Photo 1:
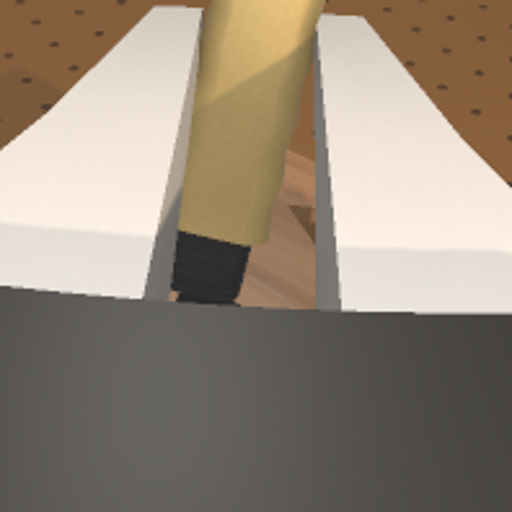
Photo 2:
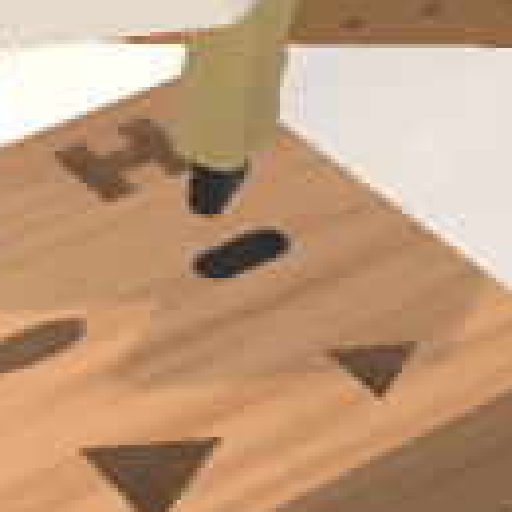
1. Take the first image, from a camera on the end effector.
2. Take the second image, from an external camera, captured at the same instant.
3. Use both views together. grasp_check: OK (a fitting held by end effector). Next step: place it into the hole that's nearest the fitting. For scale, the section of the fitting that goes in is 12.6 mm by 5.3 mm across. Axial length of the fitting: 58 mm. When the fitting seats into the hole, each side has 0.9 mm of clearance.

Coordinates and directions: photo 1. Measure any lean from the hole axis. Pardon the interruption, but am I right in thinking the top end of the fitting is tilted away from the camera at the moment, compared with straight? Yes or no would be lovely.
Yes

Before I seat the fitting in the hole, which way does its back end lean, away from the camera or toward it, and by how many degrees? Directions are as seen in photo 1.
Away from the camera, by 13 degrees.

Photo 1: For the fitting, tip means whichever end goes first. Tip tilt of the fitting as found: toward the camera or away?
As found, the tip is tilted 13° toward the camera.

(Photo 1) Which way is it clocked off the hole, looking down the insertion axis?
Counterclockwise

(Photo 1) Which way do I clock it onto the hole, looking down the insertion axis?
Clockwise

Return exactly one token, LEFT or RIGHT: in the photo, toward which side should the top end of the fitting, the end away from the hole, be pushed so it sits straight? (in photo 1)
LEFT

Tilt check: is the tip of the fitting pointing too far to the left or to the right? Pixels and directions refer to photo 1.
left

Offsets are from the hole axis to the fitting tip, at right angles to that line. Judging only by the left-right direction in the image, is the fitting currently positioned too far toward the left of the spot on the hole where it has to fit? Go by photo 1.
Yes

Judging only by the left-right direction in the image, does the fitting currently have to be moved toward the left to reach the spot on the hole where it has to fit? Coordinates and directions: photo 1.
No

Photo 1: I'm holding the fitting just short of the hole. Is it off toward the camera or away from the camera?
It's off toward the camera.
